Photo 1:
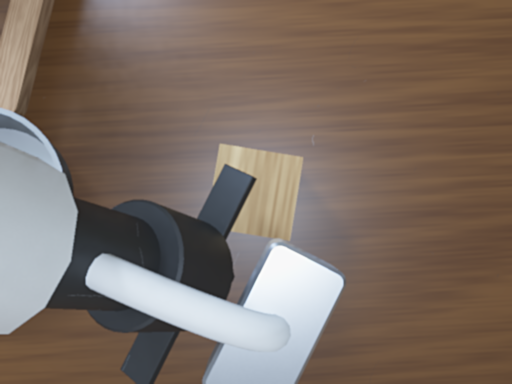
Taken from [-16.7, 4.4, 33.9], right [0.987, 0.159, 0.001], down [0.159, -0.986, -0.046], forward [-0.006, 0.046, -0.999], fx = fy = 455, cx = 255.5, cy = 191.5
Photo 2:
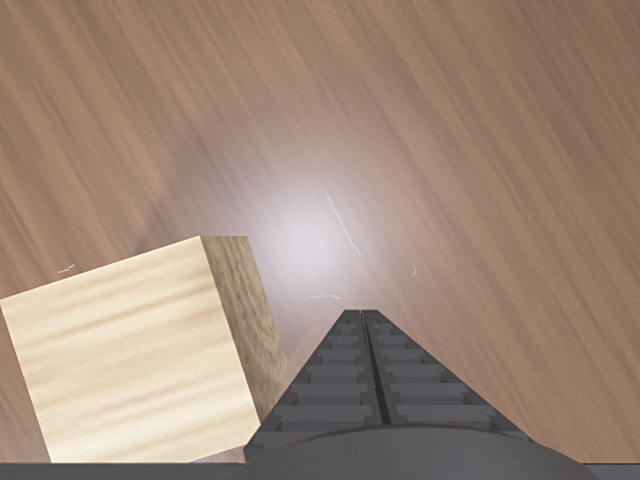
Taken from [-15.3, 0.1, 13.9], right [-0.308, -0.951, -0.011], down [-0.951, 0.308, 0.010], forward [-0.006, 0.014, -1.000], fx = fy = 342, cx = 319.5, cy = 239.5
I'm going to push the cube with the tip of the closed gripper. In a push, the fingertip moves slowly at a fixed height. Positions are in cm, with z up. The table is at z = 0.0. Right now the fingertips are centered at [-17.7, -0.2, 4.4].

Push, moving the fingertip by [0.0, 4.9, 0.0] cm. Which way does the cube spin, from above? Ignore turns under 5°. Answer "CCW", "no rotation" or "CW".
CW

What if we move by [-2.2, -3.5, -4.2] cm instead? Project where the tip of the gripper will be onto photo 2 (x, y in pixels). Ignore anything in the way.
[450, 317]

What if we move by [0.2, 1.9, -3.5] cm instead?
[300, 306]
